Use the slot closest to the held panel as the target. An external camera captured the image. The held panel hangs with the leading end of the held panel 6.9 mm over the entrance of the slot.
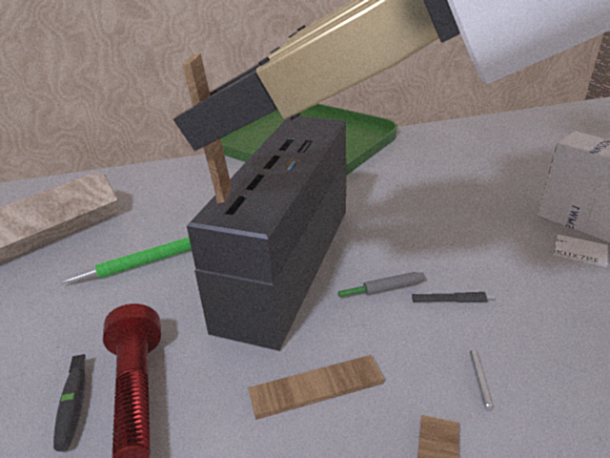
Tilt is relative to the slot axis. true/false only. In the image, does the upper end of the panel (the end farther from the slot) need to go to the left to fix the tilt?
false

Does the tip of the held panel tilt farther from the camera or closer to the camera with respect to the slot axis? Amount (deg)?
3° closer

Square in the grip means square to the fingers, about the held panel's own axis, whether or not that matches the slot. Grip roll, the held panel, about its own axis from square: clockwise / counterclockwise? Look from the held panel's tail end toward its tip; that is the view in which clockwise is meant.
Counterclockwise

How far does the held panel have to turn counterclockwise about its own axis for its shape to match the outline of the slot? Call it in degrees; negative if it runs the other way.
-14

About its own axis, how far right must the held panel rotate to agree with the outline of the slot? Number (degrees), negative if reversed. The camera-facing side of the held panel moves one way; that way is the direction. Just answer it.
-14

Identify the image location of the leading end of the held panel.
[224, 194]

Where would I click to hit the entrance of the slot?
[235, 205]

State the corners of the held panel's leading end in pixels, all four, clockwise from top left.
[225, 186], [231, 186], [224, 202], [217, 203]

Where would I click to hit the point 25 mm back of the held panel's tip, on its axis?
[213, 149]

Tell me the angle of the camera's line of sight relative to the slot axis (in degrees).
59

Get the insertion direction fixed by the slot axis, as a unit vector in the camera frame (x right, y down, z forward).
[0.04, 0.83, 0.56]

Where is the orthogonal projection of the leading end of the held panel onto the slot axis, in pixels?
[234, 193]

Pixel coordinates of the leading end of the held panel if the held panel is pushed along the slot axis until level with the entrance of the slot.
[226, 205]
